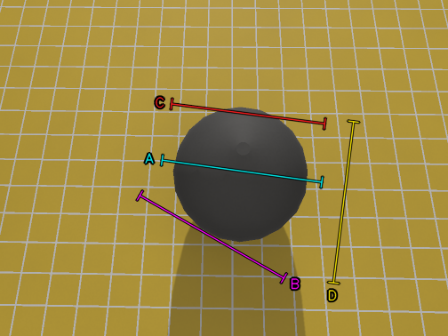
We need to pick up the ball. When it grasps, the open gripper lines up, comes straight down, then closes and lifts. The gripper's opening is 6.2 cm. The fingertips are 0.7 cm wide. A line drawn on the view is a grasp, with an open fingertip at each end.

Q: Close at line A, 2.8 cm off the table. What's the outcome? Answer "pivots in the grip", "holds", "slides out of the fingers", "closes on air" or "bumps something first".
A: holds
